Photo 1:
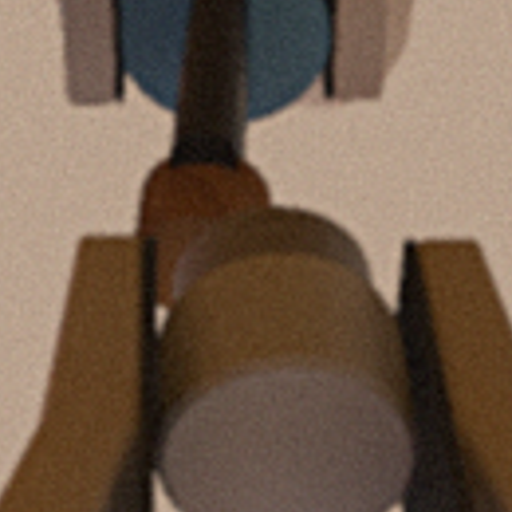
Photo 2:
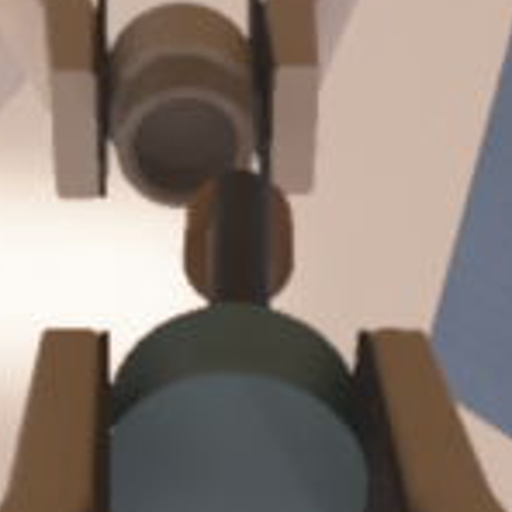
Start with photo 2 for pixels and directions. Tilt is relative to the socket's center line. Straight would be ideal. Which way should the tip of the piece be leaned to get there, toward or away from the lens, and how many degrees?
Toward the lens, 4°
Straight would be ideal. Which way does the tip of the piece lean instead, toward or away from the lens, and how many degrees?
Away from the lens, 4°
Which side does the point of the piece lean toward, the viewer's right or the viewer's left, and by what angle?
The viewer's right, 4°
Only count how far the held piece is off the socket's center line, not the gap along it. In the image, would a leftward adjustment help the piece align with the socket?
Yes
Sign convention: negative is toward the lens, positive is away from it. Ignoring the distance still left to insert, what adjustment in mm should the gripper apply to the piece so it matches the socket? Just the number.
-6
